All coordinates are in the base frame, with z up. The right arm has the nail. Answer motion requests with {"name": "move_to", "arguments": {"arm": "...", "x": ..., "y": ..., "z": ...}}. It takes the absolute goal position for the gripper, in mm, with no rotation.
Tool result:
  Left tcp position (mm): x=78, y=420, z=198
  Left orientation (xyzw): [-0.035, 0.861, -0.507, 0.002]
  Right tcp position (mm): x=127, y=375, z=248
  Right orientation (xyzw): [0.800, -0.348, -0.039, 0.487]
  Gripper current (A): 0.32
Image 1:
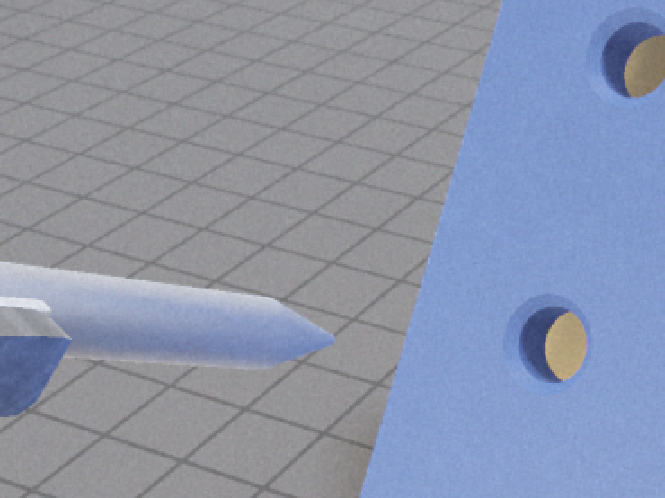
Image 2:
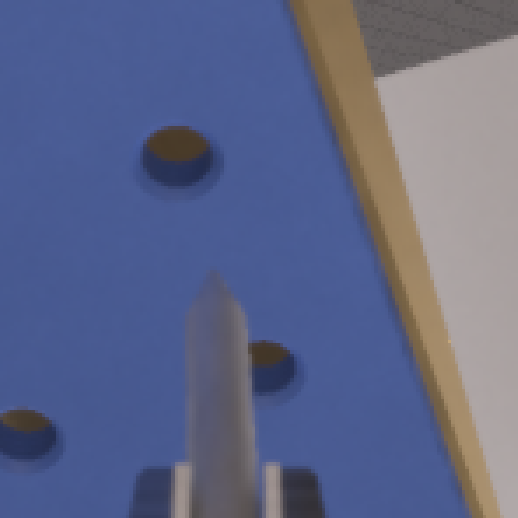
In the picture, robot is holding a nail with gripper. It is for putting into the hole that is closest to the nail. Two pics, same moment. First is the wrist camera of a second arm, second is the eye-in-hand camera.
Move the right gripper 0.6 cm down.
{"name": "move_to", "arguments": {"arm": "right", "x": 127, "y": 375, "z": 242}}
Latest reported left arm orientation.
[-0.035, 0.861, -0.507, 0.002]
